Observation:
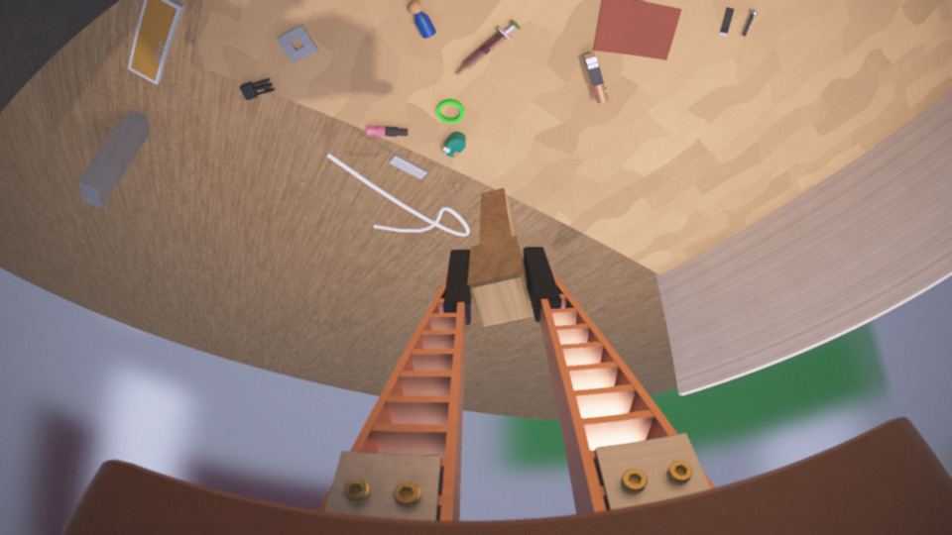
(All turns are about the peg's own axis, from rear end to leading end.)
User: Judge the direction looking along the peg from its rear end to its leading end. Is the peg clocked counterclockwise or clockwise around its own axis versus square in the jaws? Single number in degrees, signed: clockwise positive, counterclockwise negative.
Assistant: -13.3
